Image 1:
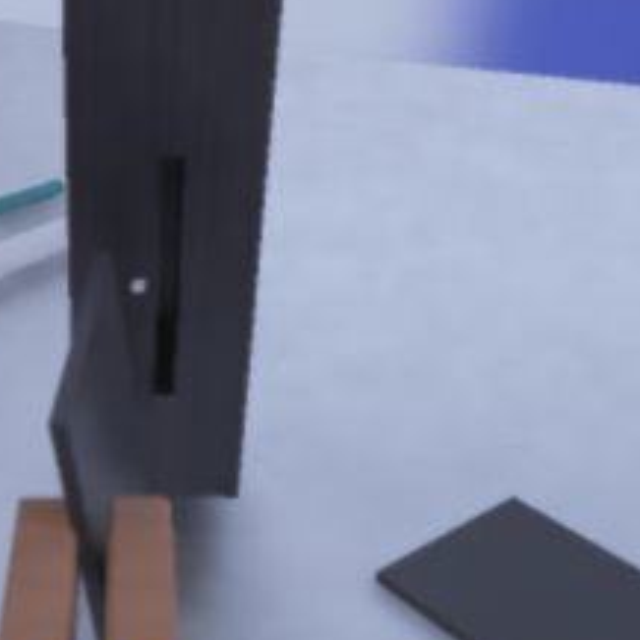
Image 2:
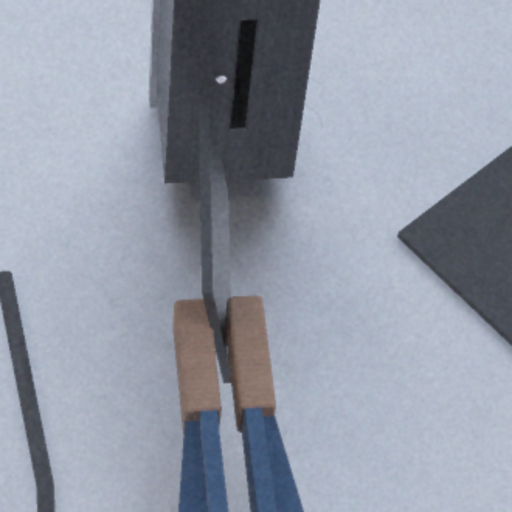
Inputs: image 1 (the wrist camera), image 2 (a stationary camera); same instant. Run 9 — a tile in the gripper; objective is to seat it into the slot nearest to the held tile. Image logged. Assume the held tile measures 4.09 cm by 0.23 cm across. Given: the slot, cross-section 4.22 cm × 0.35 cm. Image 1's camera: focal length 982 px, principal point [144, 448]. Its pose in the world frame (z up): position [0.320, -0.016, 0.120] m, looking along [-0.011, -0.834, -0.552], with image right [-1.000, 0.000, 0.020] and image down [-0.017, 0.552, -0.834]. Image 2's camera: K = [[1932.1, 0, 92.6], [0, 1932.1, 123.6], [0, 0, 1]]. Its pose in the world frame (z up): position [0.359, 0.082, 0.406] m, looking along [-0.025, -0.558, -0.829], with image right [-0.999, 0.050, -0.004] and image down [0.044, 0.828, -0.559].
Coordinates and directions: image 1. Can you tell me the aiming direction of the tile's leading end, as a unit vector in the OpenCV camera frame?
[0.07, -0.55, 0.83]

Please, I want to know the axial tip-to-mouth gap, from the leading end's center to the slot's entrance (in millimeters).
11 mm

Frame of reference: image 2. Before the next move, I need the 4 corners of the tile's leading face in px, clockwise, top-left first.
[198, 94], [208, 93], [228, 193], [218, 193]

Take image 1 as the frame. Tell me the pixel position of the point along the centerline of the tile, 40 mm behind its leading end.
[96, 522]

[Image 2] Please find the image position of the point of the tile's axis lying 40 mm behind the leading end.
[217, 301]

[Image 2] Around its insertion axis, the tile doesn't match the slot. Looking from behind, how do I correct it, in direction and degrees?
Clockwise by 9°

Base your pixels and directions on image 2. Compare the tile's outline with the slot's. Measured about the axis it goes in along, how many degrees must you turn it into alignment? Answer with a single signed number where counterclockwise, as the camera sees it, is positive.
-9 degrees

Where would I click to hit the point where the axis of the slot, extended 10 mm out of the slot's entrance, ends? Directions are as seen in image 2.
[247, 114]

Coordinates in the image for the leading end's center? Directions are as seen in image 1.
[123, 370]

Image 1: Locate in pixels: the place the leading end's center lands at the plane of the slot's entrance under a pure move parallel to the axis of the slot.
[124, 337]

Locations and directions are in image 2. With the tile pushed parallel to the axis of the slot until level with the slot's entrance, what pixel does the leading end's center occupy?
[209, 103]

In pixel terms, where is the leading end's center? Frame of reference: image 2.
[213, 145]

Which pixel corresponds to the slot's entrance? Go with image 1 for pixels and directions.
[168, 286]

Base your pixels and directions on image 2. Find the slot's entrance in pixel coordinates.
[243, 77]

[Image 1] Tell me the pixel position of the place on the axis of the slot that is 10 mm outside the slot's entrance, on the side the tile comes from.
[169, 313]

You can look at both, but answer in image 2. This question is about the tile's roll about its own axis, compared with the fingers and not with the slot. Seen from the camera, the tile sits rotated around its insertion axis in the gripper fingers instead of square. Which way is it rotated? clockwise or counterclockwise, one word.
counterclockwise

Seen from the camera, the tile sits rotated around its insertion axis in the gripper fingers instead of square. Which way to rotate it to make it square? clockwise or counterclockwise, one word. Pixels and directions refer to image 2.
clockwise

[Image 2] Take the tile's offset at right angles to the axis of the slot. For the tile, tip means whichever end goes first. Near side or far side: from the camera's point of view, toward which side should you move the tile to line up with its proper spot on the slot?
Near side

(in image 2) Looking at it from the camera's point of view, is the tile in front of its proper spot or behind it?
behind

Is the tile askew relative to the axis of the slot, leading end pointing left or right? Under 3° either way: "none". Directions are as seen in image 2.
Right

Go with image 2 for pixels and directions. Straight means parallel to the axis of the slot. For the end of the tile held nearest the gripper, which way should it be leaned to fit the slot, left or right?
right
